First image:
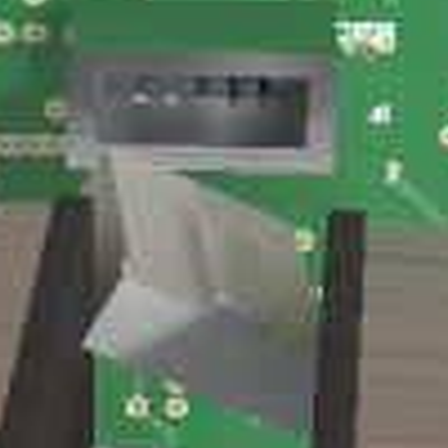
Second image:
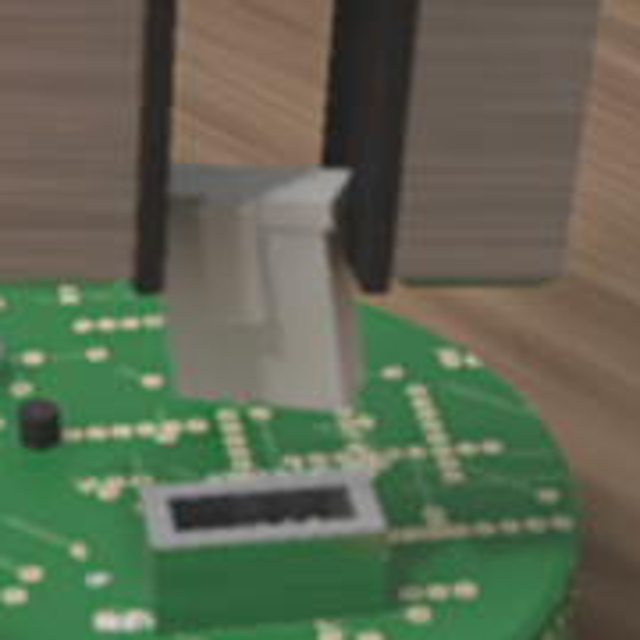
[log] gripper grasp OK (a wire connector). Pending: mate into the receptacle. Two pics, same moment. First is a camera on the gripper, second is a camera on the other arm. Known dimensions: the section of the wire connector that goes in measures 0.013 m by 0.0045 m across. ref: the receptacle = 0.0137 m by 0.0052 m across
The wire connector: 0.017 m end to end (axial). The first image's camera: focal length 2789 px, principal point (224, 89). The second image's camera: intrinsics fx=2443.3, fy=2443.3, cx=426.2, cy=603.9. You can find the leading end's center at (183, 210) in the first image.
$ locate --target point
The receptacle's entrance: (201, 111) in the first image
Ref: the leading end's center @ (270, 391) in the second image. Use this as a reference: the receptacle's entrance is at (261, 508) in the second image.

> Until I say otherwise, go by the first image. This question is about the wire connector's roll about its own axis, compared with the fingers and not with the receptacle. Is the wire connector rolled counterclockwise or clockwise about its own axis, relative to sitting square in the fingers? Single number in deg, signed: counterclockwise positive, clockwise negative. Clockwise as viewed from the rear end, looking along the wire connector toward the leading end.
-29
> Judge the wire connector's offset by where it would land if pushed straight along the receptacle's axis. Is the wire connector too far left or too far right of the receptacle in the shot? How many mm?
Left, 1 mm
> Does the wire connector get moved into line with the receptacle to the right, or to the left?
right
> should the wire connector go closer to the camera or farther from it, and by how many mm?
closer to the camera, 3 mm
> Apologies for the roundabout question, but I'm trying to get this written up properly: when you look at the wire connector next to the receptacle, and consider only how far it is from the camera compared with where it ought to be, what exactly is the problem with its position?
It's too far from the camera
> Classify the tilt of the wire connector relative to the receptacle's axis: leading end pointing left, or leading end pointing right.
Left
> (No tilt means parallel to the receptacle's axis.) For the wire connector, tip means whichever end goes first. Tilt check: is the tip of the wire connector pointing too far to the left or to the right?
left
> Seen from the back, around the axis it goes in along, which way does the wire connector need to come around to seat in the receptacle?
Counterclockwise
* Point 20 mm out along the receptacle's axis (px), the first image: (197, 274)
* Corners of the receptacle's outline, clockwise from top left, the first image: (95, 73), (309, 78), (306, 149), (95, 144)
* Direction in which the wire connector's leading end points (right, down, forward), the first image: [-0.12, -0.46, 0.88]
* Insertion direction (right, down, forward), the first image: [0.01, -0.47, 0.89]
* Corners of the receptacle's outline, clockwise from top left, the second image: (165, 497), (346, 484), (358, 519), (174, 533)
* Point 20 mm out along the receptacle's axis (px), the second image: (262, 262)
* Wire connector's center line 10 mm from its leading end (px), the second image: (253, 269)
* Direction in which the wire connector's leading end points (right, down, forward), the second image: [0.08, 0.82, 0.57]
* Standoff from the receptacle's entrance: 8 mm
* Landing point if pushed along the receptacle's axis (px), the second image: (269, 490)
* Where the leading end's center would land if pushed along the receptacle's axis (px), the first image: (185, 145)
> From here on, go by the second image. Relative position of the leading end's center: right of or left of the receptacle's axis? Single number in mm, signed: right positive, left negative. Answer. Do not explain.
1
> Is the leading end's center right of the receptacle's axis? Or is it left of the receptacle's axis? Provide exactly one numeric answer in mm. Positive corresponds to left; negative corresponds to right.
-1
